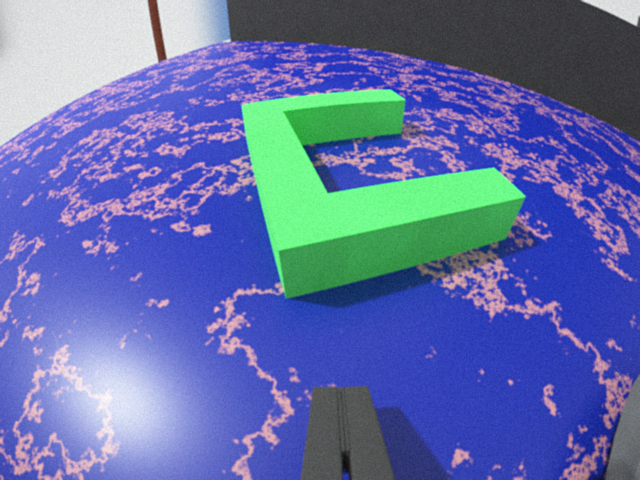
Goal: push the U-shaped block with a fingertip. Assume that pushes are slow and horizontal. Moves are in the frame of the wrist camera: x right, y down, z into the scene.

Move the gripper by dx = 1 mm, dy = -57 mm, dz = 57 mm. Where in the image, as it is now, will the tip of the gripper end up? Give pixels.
(336, 231)

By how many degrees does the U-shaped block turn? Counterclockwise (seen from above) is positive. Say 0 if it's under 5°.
0

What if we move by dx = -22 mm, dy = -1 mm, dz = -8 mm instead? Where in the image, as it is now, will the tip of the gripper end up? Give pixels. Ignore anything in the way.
(270, 407)

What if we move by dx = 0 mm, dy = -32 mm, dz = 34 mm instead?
(336, 288)
